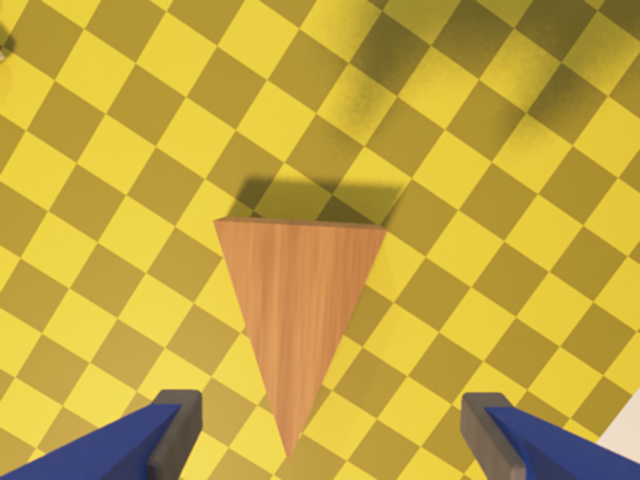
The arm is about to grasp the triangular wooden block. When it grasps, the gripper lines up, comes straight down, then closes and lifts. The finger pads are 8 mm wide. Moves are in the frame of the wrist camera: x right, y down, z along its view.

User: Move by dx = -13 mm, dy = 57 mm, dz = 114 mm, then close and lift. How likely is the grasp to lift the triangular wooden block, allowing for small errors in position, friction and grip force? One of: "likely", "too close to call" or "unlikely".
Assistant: likely
